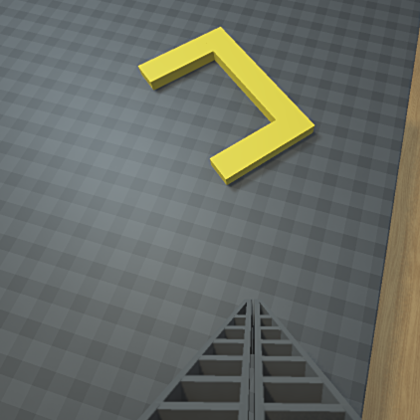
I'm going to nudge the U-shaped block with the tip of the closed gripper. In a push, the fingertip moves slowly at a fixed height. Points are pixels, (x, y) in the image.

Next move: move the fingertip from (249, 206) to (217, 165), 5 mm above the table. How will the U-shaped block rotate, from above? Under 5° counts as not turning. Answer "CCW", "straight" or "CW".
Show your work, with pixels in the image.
In the image, it goes mostly up.
The center of mass is at (234, 92).
The push's line passes left of the center of mass.
Pushing up, left of the center of mass, turns it clockwise.
Answer: CW
